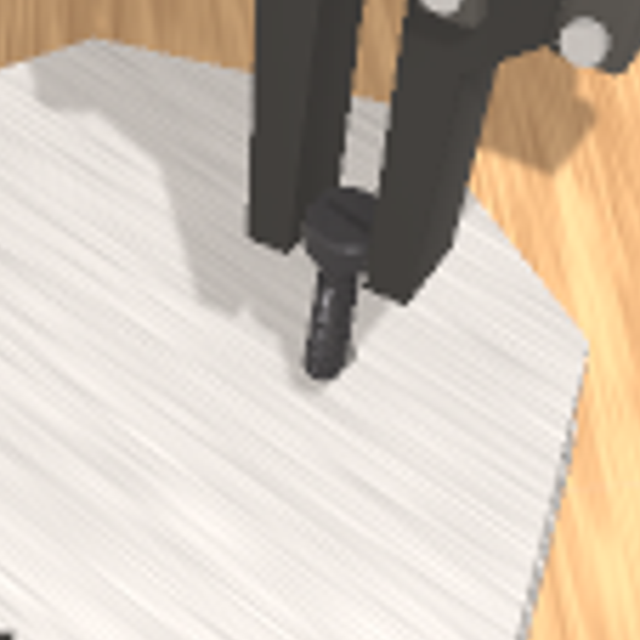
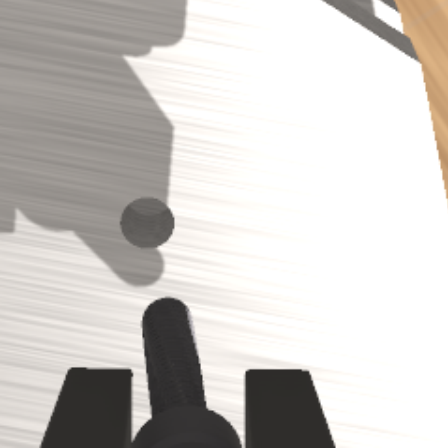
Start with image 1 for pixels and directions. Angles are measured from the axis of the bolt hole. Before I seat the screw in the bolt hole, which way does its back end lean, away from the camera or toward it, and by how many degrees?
Toward the camera, by 2 degrees.

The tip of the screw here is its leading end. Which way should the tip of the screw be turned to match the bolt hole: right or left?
Right

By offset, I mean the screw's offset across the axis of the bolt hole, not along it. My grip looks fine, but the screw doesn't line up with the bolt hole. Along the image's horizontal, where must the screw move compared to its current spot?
To the right of it.

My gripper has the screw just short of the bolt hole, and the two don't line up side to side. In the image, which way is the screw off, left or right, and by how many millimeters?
Left, 1.2 mm

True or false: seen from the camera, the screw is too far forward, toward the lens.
True
